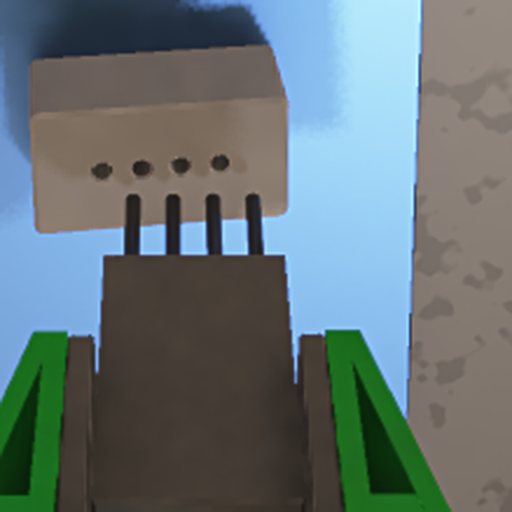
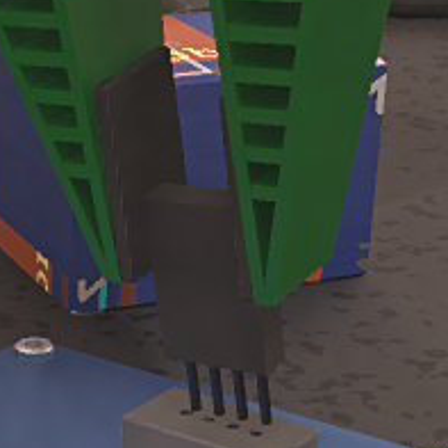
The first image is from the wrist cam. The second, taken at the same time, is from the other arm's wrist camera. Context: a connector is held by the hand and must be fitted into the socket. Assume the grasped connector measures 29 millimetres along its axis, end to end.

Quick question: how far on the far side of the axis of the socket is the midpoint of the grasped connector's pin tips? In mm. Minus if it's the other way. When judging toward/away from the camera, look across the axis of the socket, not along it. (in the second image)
-2.8
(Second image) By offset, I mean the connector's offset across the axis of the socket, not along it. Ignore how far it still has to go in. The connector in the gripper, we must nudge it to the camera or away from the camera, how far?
Away from the camera, 2.8 mm.
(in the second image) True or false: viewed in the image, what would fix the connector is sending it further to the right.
False
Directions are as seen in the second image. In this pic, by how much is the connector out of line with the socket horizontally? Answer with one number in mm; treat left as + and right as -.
-1.3 mm
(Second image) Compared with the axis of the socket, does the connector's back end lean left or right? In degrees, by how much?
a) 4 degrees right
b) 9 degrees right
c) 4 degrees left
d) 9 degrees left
d
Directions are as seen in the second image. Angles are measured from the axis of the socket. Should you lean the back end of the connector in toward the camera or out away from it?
away
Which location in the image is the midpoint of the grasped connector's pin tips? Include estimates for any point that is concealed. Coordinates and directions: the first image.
(193, 199)
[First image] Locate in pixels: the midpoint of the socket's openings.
(161, 168)
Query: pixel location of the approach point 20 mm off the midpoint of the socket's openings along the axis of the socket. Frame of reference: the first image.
(184, 332)
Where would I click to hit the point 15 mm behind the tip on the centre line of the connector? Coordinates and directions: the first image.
(195, 346)
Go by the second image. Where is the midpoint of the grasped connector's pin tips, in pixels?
(231, 415)
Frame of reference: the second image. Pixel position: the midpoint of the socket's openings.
(220, 422)
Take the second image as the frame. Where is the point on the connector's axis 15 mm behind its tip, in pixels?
(218, 307)
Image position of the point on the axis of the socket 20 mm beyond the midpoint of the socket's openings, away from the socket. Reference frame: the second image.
(229, 272)
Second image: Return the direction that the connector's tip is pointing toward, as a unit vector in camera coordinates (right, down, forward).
[0.16, 0.80, 0.58]
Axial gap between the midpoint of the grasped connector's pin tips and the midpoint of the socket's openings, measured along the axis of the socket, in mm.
2.2 mm
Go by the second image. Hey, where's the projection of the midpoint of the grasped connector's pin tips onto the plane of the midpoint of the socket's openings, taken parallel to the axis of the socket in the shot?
(230, 431)
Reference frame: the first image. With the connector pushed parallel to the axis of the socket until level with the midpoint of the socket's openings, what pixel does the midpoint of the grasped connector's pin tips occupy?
(190, 183)
